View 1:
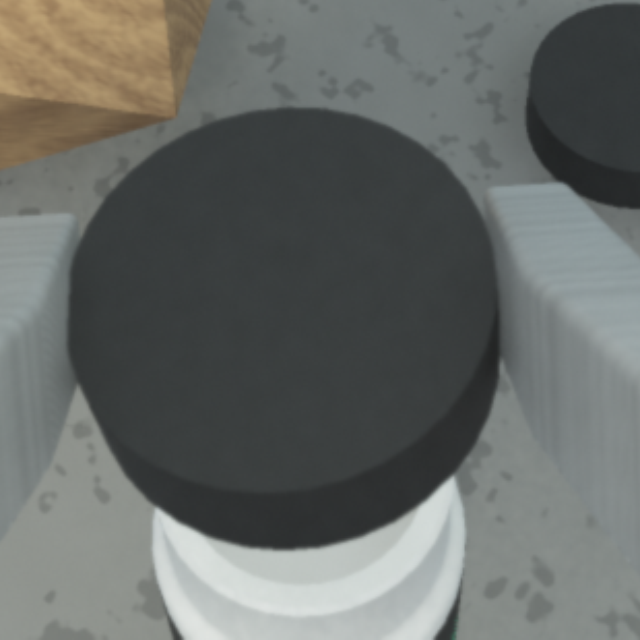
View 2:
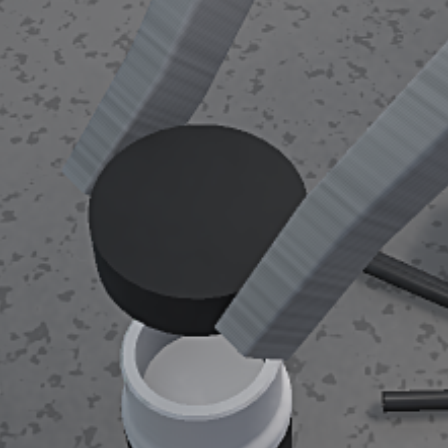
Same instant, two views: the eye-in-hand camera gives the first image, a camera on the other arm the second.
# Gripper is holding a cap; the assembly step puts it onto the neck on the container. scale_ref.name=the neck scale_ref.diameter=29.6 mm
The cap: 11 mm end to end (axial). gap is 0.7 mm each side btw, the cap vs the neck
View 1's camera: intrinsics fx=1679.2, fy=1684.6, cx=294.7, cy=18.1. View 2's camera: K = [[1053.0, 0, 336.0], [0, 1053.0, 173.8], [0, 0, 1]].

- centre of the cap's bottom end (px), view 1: (294, 352)
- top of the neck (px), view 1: (302, 461)
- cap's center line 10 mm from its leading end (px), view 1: (279, 292)
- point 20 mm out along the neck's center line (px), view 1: (295, 367)
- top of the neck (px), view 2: (201, 347)
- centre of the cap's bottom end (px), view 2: (201, 246)
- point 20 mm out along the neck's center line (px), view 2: (194, 280)
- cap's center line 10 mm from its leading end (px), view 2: (199, 210)
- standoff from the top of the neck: 0.027 m
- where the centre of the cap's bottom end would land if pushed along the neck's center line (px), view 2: (210, 340)
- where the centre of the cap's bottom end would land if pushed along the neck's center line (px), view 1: (305, 483)
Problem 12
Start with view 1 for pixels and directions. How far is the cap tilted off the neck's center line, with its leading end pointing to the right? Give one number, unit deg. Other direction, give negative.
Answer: 5
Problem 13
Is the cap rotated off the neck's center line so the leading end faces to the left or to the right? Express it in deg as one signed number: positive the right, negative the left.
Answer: 5
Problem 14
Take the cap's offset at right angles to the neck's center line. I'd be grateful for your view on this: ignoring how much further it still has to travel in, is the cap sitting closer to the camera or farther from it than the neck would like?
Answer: closer
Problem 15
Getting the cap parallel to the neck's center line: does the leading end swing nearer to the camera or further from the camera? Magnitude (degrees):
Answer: further, 1°
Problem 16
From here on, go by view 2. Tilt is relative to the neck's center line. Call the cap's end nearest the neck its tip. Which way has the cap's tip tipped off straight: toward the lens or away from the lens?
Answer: Away from the lens, by 5°.
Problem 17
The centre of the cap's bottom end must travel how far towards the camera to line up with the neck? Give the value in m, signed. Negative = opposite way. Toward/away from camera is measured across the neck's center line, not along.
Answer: 0.001
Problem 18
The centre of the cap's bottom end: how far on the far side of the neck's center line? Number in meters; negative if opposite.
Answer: 0.001
